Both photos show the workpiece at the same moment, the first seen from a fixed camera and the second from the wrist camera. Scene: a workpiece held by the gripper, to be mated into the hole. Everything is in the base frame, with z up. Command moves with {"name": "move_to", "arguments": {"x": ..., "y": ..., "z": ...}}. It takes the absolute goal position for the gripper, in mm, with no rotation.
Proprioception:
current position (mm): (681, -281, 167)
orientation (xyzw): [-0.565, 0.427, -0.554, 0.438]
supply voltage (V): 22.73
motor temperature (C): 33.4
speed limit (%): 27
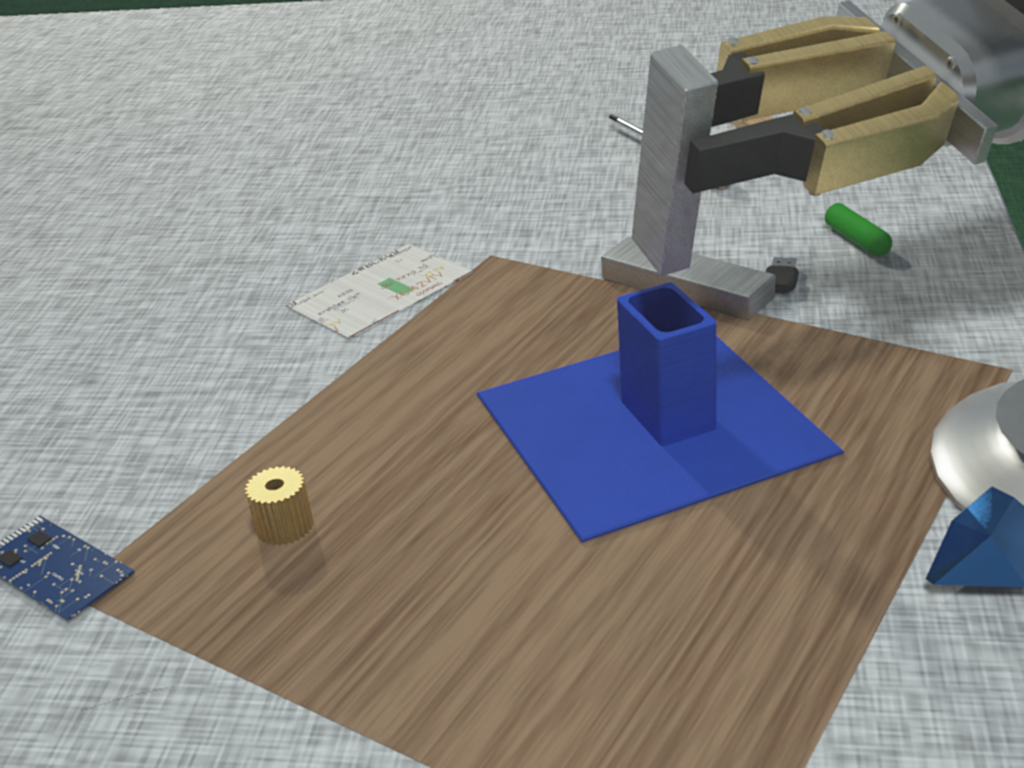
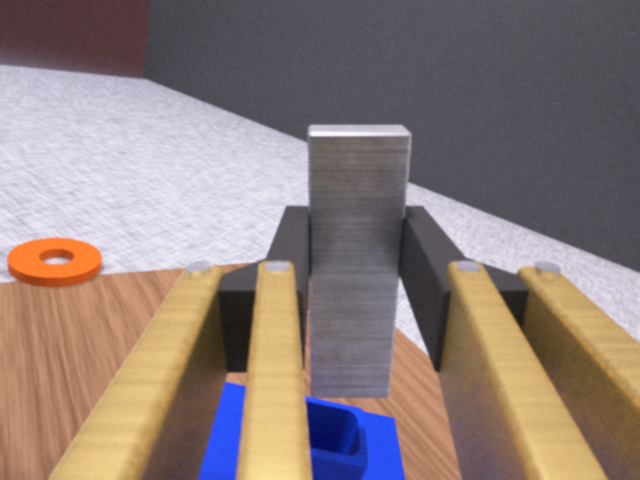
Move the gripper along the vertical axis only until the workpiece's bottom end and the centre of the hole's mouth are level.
{"name": "move_to", "arguments": {"x": 681, "y": -281, "z": 144}}
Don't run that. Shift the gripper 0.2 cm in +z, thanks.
{"name": "move_to", "arguments": {"x": 681, "y": -281, "z": 169}}
